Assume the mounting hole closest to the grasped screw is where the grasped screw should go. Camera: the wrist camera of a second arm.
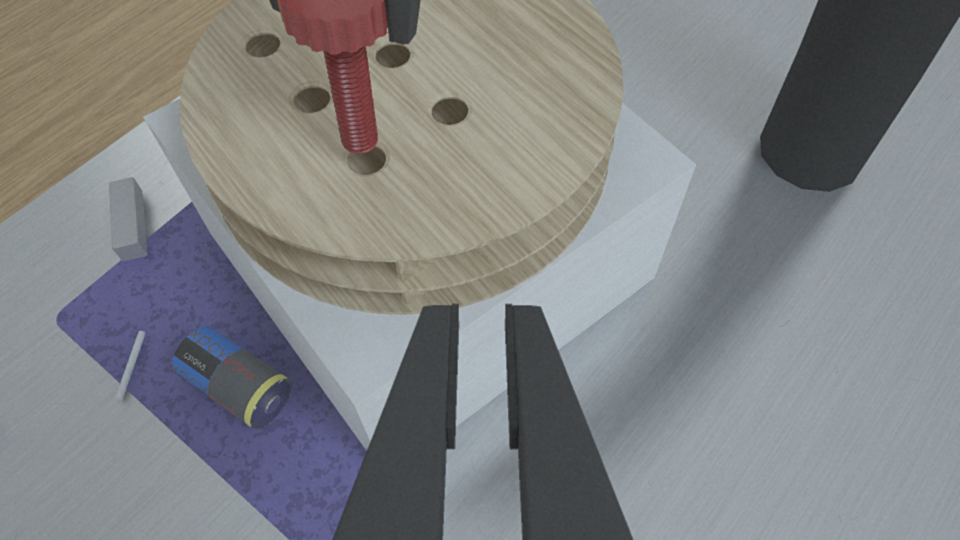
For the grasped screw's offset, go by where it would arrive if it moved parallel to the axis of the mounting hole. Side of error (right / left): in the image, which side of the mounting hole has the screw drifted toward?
Left

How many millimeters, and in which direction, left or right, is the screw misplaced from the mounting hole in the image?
0.9 mm, left

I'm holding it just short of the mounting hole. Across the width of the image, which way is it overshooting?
To the left.

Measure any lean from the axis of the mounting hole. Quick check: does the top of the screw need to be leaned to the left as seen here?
Yes.

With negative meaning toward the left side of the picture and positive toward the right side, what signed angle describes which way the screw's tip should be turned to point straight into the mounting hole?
+2°

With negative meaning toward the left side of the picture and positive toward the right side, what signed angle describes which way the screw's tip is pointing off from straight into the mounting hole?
-2°

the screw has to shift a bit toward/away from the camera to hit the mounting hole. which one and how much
away, 1.3 mm
